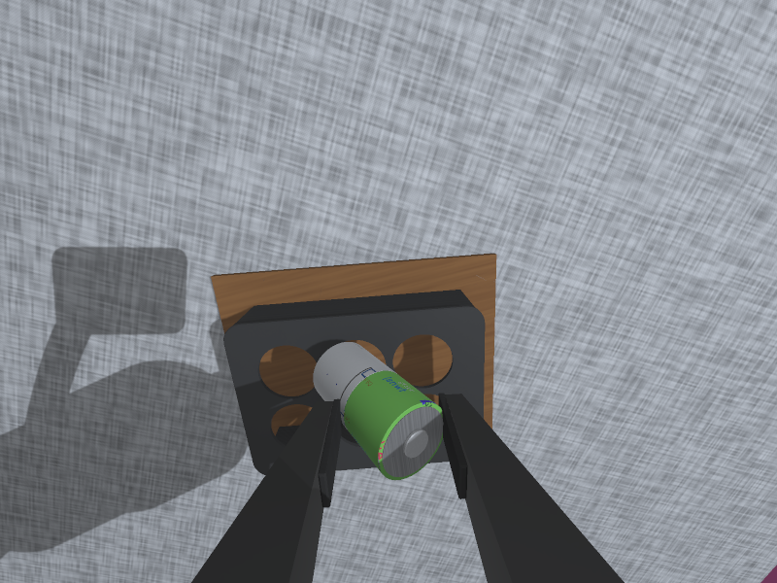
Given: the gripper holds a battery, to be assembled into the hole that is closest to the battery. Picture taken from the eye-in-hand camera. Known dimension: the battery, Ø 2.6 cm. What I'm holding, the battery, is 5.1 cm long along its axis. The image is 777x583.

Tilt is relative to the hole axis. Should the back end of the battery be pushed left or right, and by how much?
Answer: Left, 32°

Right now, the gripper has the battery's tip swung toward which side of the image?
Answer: Left

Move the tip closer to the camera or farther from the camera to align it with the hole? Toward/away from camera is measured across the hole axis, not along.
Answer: farther

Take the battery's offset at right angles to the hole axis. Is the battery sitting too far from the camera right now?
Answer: No

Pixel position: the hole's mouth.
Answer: (355, 367)

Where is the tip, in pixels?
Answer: (341, 370)

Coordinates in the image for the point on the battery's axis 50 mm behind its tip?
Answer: (414, 442)

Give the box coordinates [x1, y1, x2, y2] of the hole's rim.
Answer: [325, 340, 386, 393]

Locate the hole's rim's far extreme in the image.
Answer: (351, 393)

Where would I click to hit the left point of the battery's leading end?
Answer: (312, 373)

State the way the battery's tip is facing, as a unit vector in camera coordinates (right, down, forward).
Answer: [-0.56, -0.25, 0.79]

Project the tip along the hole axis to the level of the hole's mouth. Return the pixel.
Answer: (343, 359)

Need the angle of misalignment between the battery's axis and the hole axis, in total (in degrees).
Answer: 32°
